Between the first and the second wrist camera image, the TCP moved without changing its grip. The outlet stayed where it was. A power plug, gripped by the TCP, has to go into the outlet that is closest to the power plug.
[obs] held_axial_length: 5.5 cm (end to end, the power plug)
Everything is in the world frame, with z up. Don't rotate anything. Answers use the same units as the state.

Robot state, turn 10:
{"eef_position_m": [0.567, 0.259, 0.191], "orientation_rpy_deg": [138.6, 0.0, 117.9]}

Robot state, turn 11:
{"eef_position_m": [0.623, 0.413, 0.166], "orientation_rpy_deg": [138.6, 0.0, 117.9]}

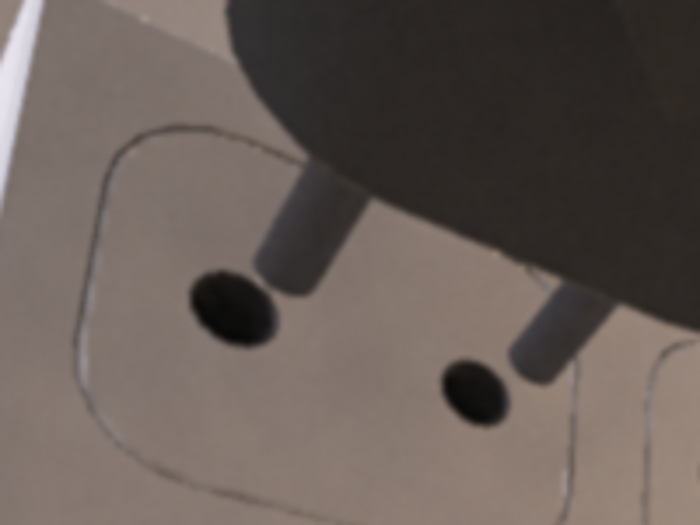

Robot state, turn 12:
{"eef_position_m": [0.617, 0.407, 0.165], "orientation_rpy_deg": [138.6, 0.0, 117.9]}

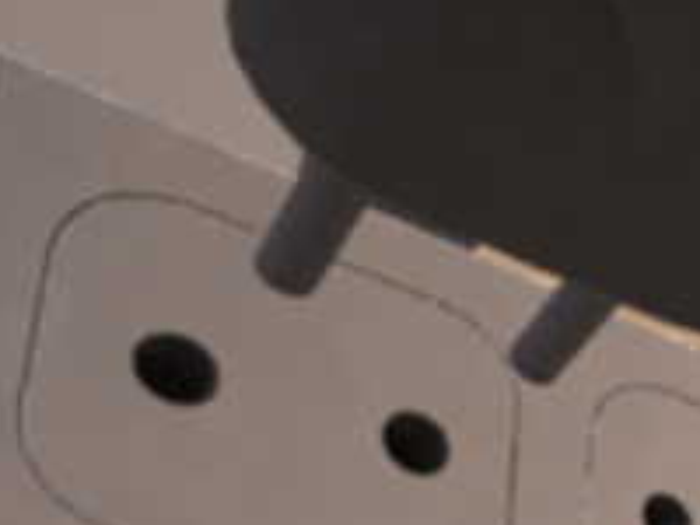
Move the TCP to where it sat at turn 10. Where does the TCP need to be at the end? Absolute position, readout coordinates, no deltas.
[0.567, 0.259, 0.191]
